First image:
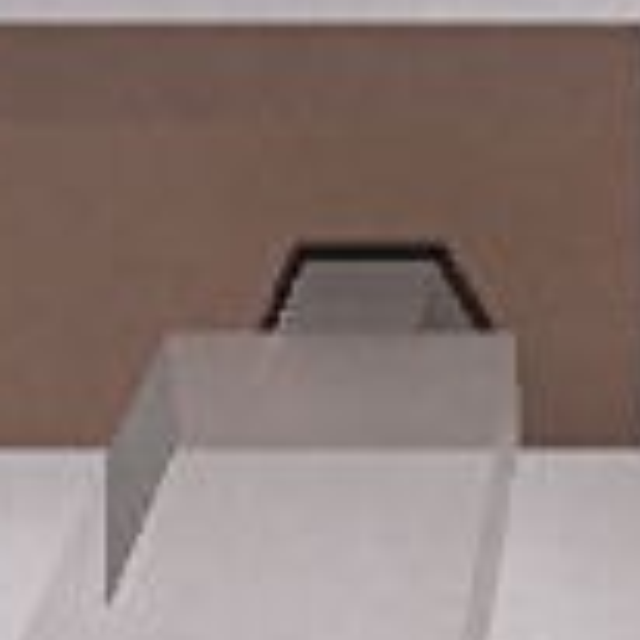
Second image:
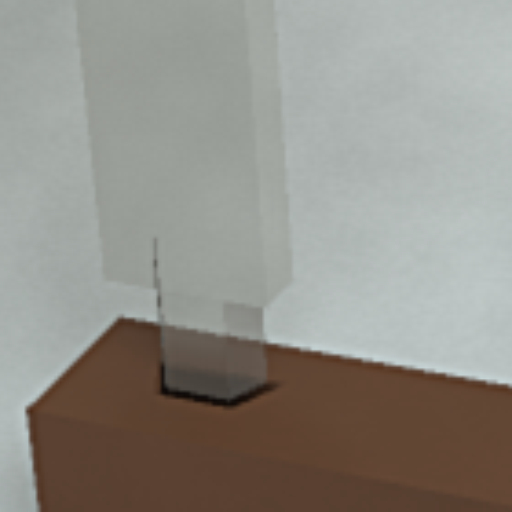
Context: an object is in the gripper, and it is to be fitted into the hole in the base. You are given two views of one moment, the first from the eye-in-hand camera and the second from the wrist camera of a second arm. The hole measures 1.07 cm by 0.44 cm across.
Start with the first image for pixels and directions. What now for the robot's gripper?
It's lined up and straight, so slide it straight in.
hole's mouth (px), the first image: (374, 292)
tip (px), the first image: (373, 294)
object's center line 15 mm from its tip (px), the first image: (326, 450)
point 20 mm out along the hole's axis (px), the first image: (307, 510)
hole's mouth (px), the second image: (207, 386)
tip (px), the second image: (207, 384)
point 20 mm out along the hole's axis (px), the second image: (187, 158)
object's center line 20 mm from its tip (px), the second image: (187, 156)
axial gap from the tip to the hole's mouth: 0.2 mm
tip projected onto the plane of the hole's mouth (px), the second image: (207, 386)
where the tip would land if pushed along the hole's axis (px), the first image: (374, 292)
